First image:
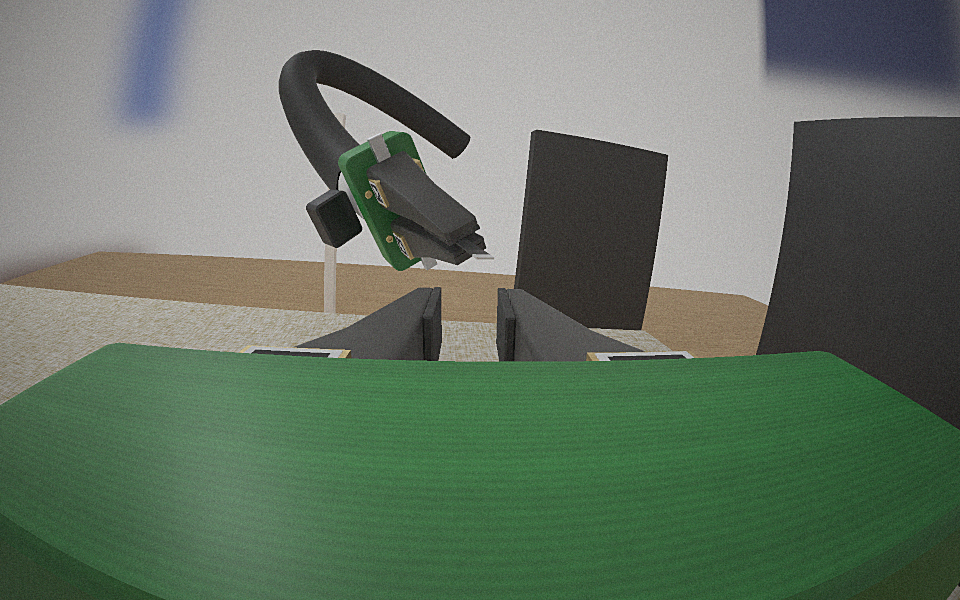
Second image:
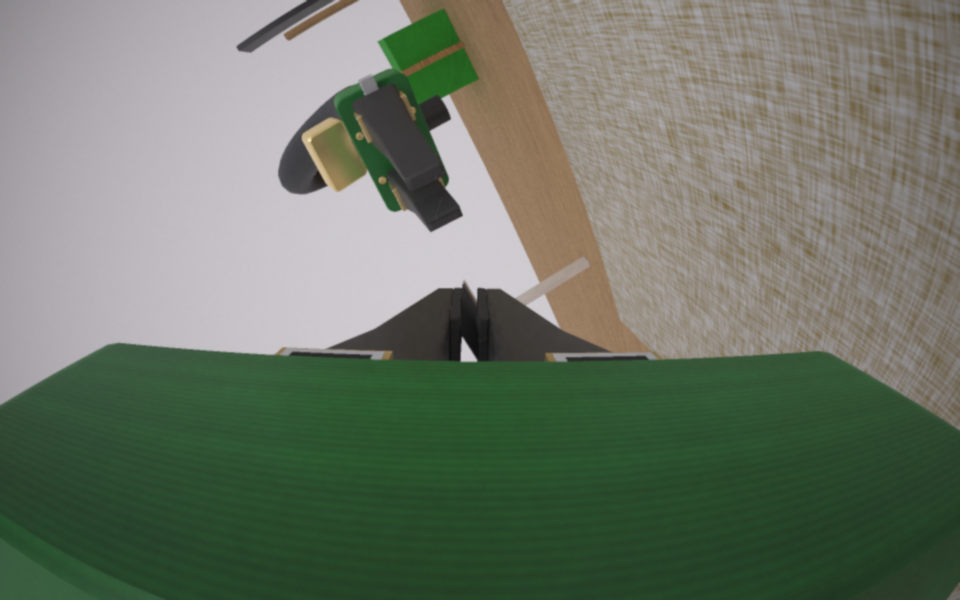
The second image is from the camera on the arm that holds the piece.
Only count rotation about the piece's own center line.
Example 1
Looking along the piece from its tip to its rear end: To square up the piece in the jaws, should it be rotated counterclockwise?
yes
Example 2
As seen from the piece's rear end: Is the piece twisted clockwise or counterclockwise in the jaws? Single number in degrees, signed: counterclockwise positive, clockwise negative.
31
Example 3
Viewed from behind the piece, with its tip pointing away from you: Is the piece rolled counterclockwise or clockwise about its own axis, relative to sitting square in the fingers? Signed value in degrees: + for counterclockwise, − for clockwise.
31
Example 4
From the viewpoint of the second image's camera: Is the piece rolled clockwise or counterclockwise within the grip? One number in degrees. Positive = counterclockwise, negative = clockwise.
31
